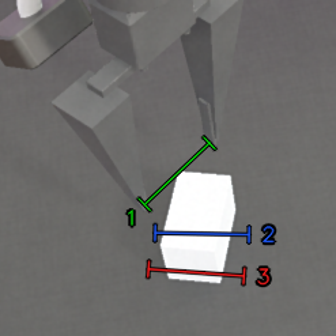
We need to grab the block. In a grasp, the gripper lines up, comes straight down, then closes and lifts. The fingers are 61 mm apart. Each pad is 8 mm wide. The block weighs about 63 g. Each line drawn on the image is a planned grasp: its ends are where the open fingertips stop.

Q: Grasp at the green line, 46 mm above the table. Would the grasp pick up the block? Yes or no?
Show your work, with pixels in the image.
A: Open fingertips: [144, 204] and [209, 143]
Way in: clear.
Between the pads: nothing. They close 10 mm short of it.
Answer: No
